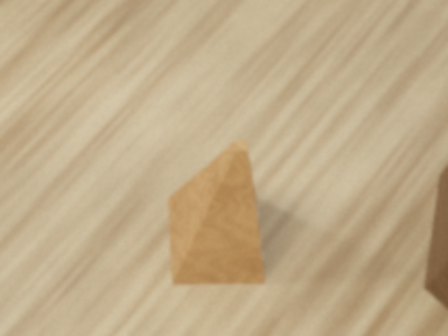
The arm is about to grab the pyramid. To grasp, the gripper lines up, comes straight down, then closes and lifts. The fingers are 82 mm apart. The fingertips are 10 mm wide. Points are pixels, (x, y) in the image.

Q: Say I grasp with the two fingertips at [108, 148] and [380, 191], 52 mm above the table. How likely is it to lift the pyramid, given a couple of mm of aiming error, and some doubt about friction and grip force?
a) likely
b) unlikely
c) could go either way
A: a
